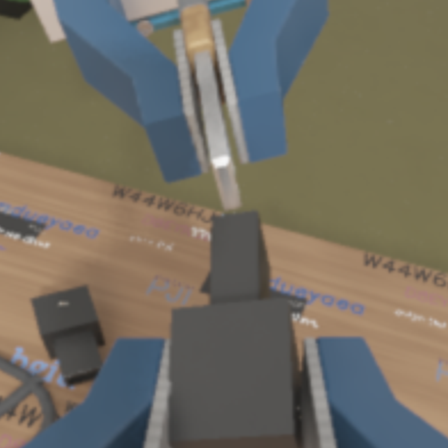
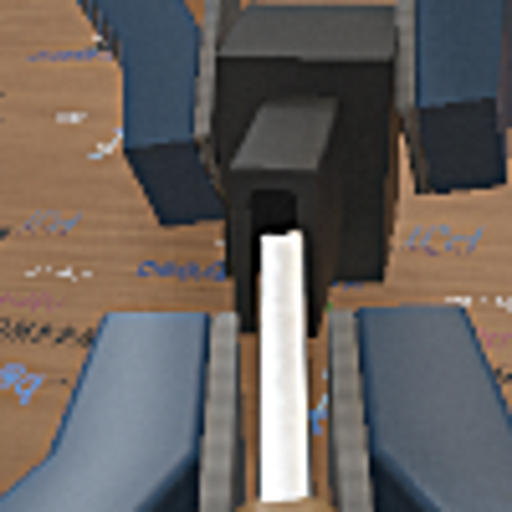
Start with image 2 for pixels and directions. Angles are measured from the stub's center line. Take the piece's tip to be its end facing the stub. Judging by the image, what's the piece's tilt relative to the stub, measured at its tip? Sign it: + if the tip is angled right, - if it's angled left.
-9°
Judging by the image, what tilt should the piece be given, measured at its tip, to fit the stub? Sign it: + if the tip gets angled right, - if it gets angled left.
9°
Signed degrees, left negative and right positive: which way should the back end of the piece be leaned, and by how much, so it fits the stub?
-9°
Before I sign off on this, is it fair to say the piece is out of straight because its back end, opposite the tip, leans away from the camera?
Yes
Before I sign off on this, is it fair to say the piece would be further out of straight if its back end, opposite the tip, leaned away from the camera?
Yes
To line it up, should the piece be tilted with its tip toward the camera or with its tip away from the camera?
Tilt it 5° with its tip away from the camera.
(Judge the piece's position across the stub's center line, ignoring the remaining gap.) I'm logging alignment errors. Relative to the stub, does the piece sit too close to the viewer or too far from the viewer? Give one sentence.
It sits too far from the viewer.
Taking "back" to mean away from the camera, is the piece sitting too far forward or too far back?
too far back
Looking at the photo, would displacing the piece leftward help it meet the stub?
No
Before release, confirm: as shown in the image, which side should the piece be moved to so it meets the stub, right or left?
Right
